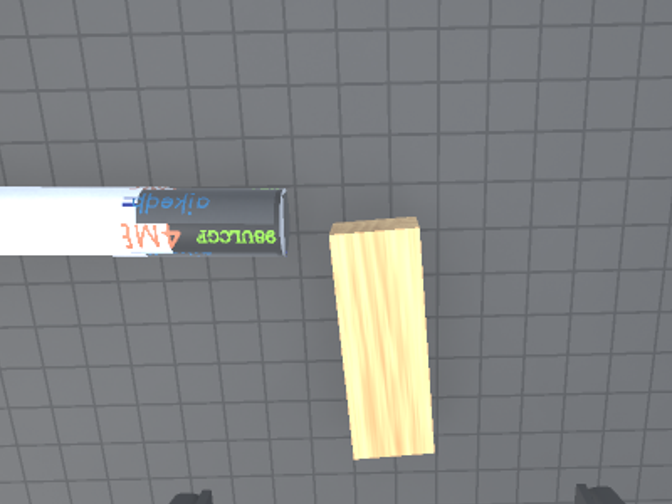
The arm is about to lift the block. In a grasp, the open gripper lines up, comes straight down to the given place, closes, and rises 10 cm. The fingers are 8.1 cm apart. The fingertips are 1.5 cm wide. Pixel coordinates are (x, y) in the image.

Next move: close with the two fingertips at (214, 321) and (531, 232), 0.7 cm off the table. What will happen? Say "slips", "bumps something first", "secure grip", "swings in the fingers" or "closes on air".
secure grip
